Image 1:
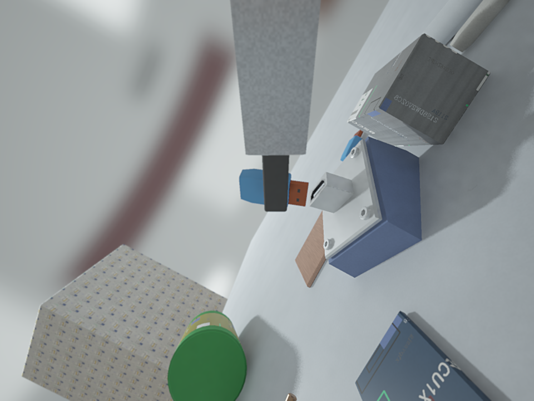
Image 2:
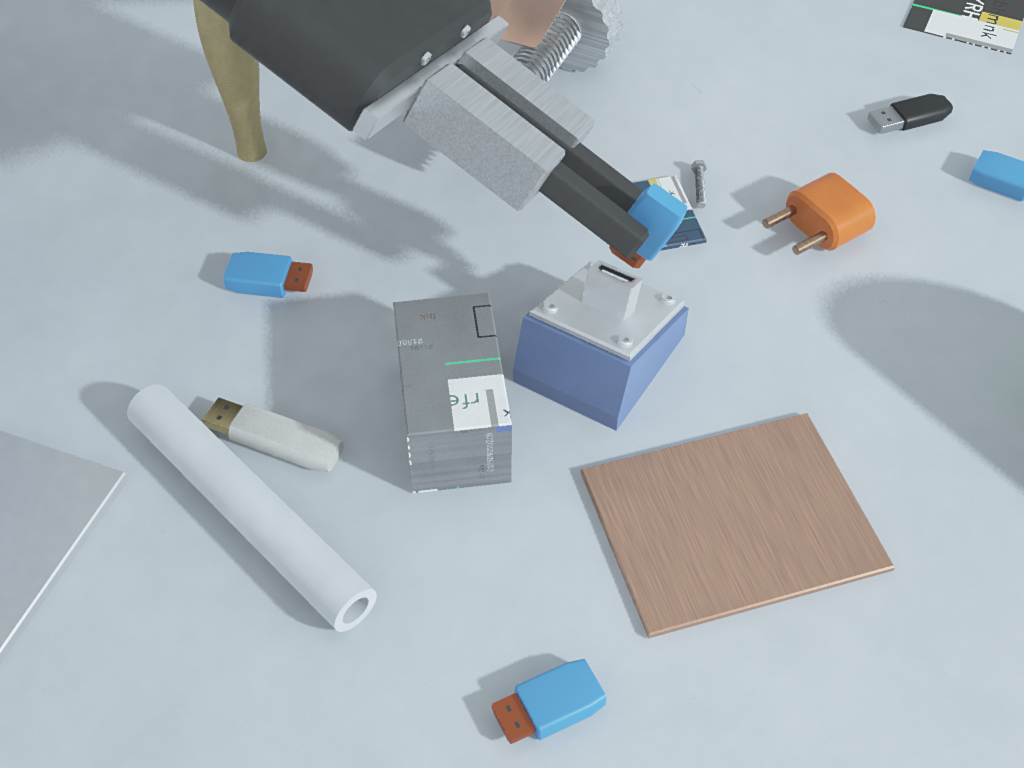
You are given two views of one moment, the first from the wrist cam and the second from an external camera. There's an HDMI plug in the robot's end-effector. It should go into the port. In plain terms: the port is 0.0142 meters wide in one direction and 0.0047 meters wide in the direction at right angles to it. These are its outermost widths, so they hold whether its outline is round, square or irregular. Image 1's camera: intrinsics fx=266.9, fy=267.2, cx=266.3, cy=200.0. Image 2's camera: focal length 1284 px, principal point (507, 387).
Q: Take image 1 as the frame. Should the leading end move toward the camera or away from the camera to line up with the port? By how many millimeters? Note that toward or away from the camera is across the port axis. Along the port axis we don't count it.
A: Away, 3 mm
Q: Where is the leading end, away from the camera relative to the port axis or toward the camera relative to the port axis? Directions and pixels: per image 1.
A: Toward
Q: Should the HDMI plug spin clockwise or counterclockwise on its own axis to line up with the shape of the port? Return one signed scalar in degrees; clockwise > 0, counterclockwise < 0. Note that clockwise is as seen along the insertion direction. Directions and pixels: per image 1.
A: 8.0
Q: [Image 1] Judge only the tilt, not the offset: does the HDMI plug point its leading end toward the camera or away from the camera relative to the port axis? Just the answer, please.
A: Toward
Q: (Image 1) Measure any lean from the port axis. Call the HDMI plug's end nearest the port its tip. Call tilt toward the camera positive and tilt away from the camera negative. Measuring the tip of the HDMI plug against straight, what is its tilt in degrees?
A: +20.8°
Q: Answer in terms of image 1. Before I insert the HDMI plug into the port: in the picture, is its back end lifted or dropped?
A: Dropped
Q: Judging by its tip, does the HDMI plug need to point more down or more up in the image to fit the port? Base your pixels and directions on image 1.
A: down
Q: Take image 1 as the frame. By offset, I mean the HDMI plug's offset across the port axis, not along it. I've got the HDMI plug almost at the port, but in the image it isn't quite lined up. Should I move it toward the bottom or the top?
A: top
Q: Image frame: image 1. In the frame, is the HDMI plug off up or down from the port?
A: down
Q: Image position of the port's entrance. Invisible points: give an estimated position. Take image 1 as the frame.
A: (317, 189)
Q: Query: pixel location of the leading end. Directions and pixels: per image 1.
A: (307, 193)
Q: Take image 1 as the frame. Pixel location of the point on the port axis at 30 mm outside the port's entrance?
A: (262, 172)
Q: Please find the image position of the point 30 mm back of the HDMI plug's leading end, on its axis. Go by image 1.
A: (249, 185)
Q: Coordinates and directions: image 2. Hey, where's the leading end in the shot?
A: (624, 257)
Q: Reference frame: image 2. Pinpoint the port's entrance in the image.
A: (615, 274)
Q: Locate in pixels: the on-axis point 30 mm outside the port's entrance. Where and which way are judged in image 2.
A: (631, 204)
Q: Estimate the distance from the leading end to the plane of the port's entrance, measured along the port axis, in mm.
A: 5 mm
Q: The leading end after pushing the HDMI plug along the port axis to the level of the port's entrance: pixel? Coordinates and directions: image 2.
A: (621, 269)
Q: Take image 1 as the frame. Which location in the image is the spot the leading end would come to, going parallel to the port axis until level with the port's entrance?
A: (317, 196)
